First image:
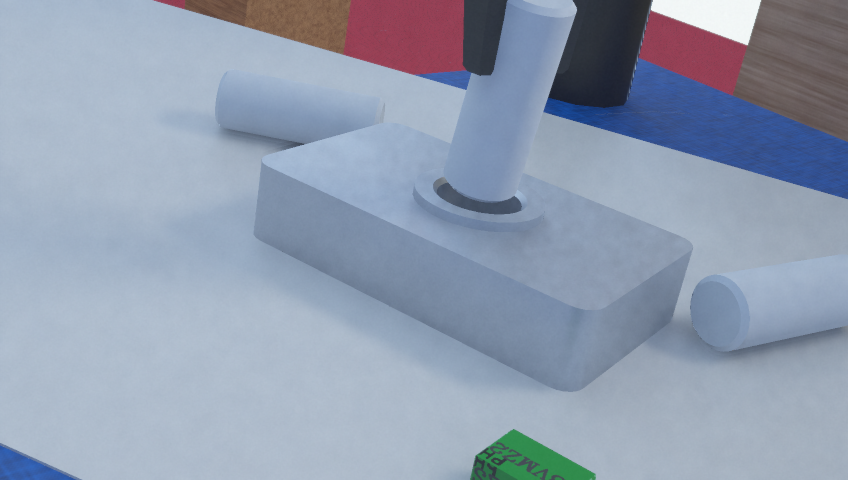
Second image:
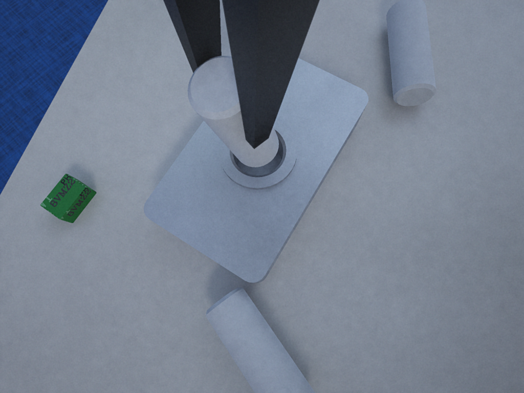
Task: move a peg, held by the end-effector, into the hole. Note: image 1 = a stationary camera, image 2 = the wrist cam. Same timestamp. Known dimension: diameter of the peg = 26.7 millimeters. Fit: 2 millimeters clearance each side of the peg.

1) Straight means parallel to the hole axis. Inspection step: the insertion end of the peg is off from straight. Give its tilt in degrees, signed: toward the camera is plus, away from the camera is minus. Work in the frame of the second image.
-4°
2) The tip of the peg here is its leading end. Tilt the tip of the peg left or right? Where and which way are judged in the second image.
Left
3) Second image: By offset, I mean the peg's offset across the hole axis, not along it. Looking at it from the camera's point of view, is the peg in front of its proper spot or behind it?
behind
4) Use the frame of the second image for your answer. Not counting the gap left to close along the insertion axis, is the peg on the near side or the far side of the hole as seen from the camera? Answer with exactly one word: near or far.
far
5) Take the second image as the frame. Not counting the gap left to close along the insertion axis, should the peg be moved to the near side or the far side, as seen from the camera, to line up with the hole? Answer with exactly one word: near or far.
near
